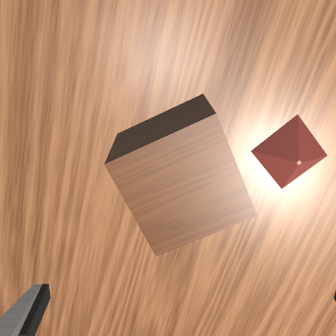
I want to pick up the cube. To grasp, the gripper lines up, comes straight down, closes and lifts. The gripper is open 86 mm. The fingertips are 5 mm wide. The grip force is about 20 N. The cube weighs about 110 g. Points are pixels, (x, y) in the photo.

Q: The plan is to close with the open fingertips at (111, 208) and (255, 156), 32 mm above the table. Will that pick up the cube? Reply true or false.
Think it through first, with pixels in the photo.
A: Way in: clear.
The fingers overlap it by 25 mm from their tips.
Width at the pads: 56 mm
Once gripped, the pads press on it head-on.
Weight: about 110 g
Center of mass: (180, 170), 6 mm horizontally from the middle of where it's gripped
The pads can hold that.
Answer: true
